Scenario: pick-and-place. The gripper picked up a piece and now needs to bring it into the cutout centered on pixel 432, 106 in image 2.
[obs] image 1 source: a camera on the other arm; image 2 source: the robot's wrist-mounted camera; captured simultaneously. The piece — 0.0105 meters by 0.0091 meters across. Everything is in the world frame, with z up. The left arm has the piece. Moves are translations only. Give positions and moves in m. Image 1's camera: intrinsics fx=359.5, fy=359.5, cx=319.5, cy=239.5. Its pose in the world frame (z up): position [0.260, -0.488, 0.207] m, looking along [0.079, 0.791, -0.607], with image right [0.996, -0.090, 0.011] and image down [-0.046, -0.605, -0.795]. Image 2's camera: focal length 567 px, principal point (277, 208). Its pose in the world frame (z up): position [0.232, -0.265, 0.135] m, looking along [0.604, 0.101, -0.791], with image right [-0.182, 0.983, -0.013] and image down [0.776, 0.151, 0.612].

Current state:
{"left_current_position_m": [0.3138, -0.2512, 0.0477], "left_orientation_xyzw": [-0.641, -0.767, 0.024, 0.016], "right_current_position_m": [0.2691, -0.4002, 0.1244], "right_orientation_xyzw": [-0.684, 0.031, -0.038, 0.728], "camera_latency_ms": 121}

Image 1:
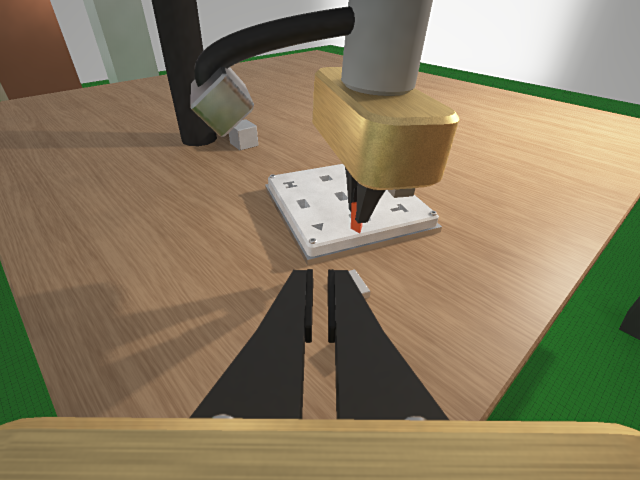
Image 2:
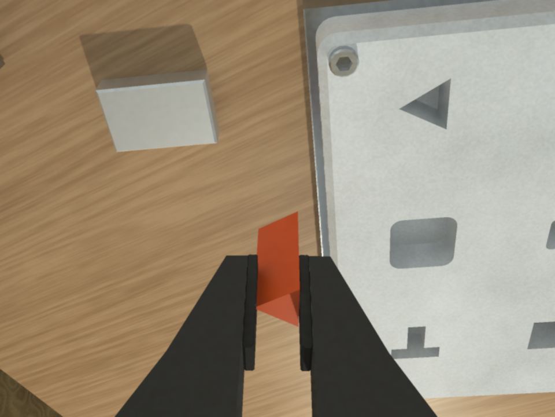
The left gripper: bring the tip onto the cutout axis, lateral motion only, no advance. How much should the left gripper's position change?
[-0.0299, 0.0285, 0.0000]
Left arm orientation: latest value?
[-0.641, -0.767, 0.024, 0.016]
